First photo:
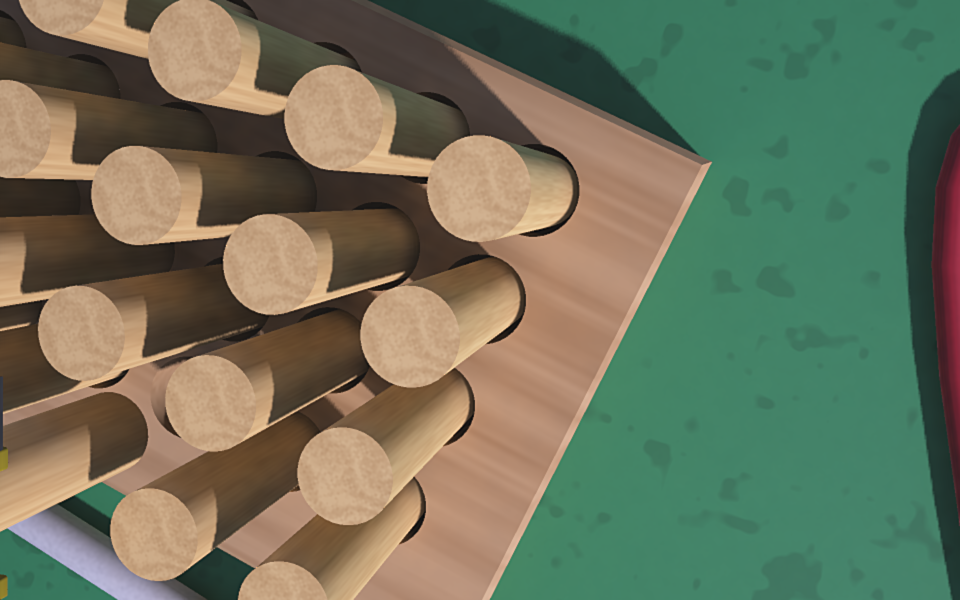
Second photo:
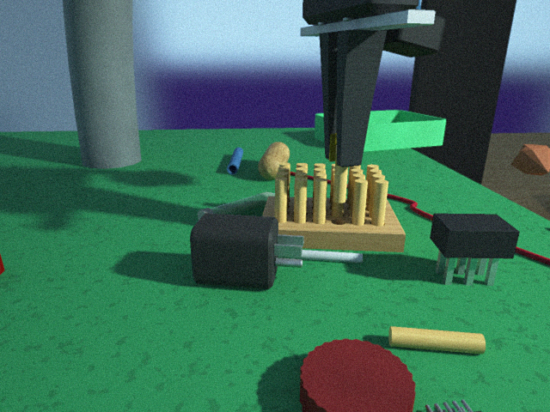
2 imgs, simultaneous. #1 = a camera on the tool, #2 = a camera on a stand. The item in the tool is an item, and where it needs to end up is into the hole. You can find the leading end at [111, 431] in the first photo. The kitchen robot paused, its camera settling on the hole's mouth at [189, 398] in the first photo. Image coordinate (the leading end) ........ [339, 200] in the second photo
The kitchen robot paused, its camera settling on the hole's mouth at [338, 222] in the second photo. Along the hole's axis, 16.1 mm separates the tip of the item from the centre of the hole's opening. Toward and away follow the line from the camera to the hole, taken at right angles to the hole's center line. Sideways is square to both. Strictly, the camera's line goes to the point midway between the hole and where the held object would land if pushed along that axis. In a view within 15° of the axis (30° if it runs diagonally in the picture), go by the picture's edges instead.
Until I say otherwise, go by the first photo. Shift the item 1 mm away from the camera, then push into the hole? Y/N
No. That move goes the wrong way. Shift the item 1 mm towards the camera. Then guide it straight in.
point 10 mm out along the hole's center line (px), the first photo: [146, 415]
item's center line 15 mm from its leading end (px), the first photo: [20, 469]
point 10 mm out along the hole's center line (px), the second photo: [339, 208]
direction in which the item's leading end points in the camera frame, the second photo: [0.00, 0.94, 0.35]
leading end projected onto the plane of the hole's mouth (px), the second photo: [337, 222]
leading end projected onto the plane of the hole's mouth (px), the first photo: [184, 401]
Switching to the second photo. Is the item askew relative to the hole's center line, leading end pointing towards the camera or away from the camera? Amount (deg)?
0°
